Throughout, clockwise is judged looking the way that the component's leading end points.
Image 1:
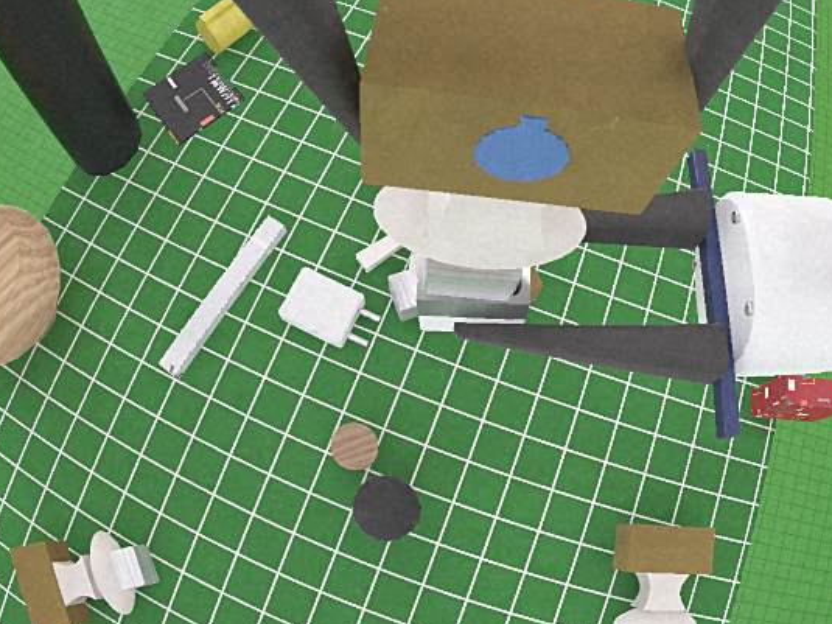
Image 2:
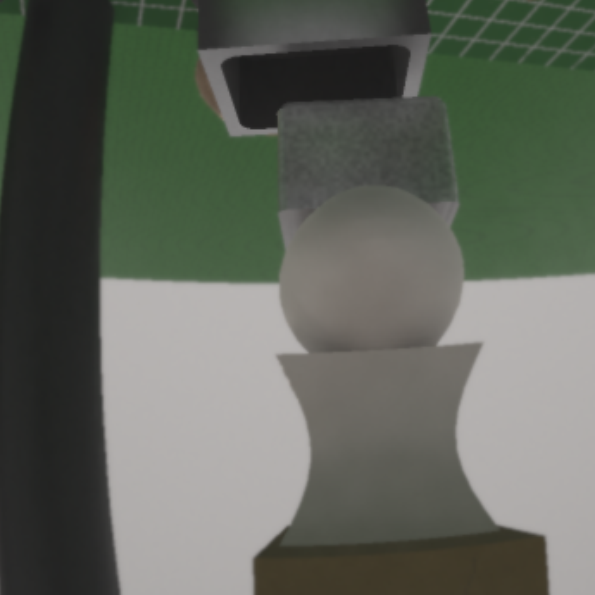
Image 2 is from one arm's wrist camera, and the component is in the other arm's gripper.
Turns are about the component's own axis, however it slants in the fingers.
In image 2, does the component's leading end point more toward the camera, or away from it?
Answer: away

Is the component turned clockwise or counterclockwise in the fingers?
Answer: clockwise

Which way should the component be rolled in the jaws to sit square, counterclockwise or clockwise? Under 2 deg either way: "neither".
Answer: counterclockwise
